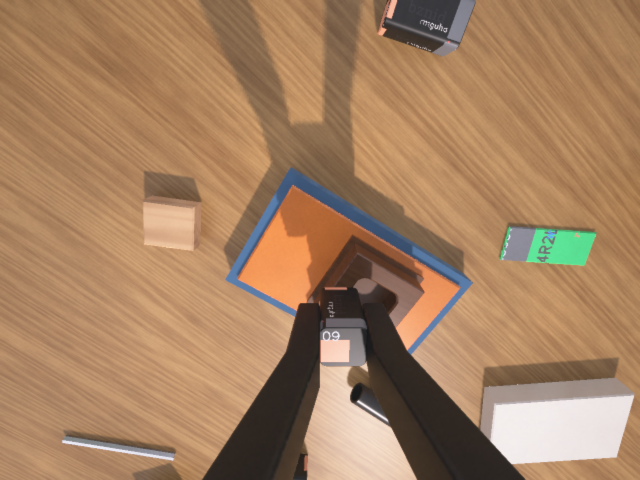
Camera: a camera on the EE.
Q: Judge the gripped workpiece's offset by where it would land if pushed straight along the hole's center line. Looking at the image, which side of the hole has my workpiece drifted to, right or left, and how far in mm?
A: Left, 11 mm
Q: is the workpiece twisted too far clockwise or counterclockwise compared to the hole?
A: counterclockwise
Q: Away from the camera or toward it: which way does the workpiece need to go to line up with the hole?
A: away
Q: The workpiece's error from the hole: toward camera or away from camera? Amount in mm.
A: Toward camera, 3 mm.
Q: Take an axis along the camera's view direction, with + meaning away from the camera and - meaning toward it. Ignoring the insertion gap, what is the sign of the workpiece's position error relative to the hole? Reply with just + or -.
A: -
